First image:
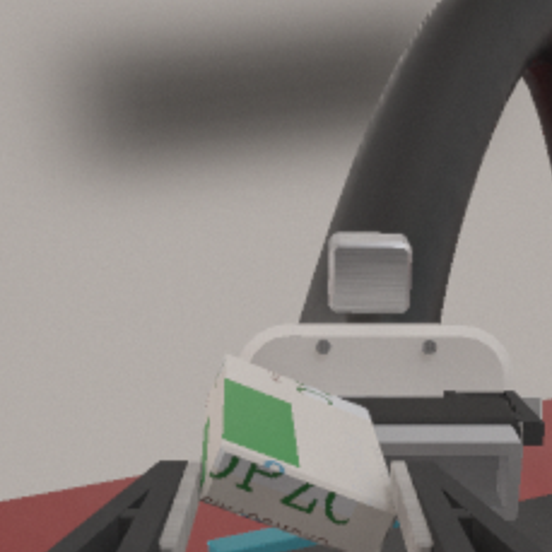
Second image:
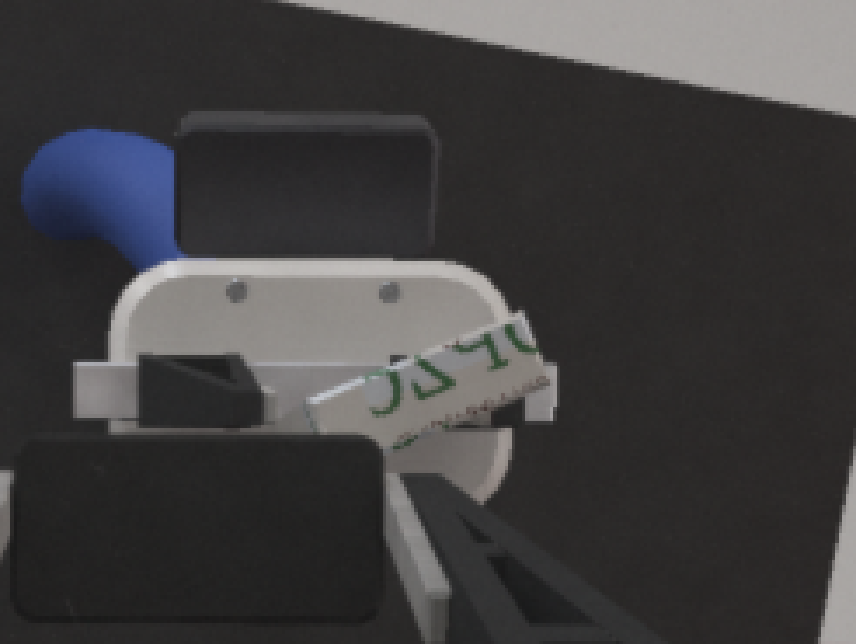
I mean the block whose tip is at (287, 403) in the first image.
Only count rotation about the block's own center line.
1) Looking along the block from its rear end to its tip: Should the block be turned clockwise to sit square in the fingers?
no
